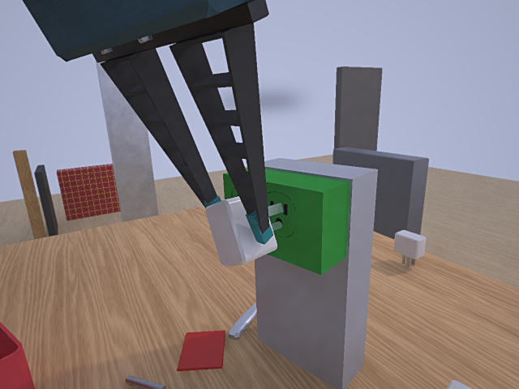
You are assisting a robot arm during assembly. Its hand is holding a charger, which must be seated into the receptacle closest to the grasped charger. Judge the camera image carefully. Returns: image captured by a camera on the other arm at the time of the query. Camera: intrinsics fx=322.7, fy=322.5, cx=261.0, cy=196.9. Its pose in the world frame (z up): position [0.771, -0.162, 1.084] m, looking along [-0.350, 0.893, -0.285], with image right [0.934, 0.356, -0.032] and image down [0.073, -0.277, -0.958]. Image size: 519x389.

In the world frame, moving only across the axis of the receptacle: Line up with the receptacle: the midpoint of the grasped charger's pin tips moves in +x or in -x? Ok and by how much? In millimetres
-x, 7 mm

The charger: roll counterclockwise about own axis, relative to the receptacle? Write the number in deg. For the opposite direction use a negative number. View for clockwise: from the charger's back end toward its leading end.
+24

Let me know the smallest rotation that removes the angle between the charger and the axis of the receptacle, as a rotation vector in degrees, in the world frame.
[3, -1, 0]

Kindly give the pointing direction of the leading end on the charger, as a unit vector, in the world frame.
[0.37, 0.93, -0.05]

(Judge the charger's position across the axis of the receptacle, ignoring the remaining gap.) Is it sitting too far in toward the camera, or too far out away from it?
Too far in toward the camera

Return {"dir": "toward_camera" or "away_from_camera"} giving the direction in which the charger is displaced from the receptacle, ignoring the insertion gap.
{"dir": "toward_camera"}
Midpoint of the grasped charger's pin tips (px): (277, 216)
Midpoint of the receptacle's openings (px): (278, 214)
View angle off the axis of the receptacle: 44°
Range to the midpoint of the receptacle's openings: 23.4 cm
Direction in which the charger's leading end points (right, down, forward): [0.68, -0.18, 0.71]
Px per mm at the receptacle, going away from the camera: 1.0
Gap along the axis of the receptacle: 10 mm
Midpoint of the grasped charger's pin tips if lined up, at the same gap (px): (269, 218)
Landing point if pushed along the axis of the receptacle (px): (286, 212)
